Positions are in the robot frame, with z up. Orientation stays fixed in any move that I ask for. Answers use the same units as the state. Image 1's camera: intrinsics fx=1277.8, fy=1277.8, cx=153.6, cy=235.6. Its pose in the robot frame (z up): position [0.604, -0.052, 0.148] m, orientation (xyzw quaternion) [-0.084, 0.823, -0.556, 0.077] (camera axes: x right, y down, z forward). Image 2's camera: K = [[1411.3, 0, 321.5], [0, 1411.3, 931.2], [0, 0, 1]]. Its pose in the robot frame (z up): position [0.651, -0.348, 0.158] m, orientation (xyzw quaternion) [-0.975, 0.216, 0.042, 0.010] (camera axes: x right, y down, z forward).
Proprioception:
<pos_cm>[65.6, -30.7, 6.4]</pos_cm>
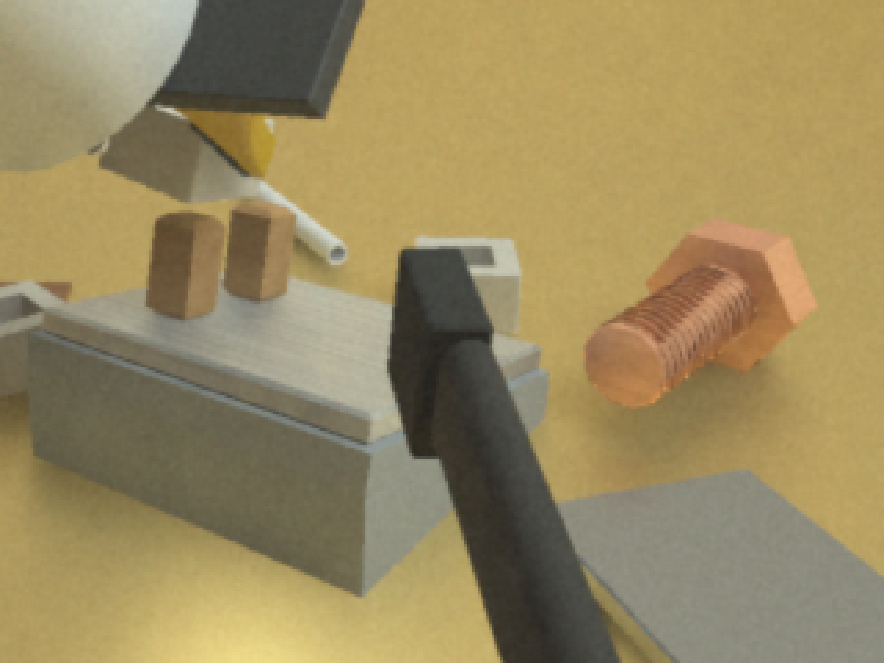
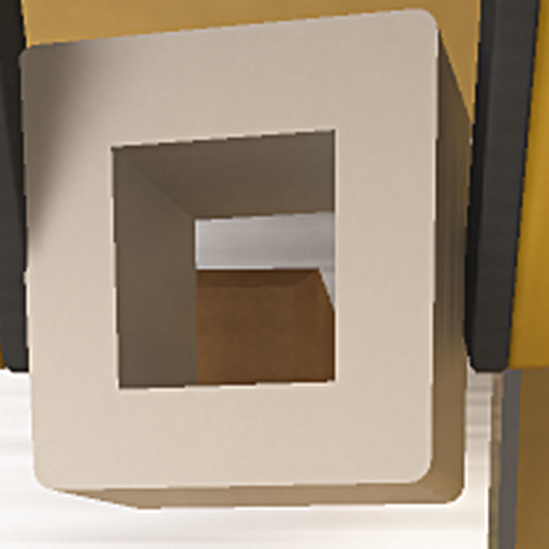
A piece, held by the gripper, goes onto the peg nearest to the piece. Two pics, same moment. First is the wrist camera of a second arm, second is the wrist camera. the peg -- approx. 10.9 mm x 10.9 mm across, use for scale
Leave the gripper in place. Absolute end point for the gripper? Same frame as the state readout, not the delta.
[65.6, -30.7, 6.4]
